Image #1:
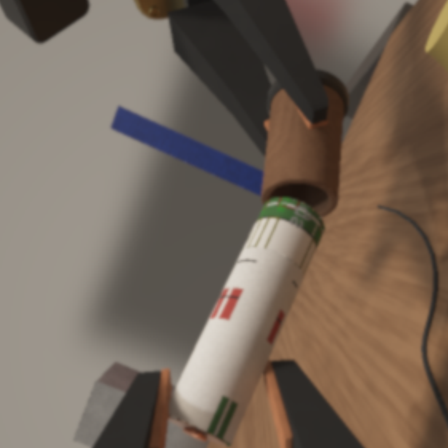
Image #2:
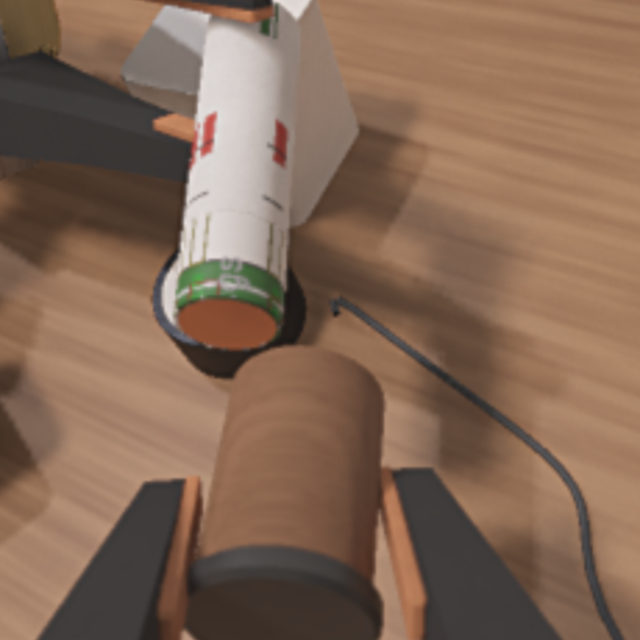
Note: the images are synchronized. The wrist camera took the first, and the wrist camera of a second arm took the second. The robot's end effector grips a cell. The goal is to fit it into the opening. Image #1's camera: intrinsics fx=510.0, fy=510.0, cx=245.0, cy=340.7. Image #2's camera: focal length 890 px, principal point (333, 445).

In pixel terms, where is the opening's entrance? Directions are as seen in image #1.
(299, 202)
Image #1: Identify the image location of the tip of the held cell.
(294, 218)
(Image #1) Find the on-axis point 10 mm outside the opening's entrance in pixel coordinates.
(296, 230)
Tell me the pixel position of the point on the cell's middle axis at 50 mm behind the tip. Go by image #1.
(221, 377)
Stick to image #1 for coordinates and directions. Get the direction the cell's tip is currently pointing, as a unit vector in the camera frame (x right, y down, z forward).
[0.40, -0.87, 0.28]
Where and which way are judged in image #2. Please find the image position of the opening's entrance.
(308, 399)
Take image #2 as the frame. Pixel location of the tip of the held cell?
(227, 325)
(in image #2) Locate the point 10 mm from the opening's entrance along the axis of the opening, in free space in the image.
(314, 354)
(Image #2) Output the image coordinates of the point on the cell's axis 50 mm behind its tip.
(249, 93)
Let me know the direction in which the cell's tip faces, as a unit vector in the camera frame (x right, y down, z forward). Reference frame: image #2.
[-0.04, 0.93, -0.37]
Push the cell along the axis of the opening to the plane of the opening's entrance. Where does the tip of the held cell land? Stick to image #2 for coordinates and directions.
(213, 389)
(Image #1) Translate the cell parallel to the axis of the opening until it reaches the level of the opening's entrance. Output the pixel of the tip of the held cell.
(298, 173)
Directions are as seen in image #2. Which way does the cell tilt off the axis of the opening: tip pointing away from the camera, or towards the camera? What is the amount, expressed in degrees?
Away, 17 degrees
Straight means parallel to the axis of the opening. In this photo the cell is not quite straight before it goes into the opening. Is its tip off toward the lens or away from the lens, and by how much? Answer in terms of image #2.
Away from the lens, 17°
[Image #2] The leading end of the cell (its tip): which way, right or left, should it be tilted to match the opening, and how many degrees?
Left, 5°
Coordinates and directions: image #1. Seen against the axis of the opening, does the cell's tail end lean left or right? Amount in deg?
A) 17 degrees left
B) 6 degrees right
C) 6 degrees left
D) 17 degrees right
A
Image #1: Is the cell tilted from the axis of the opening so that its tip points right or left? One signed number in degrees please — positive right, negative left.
17
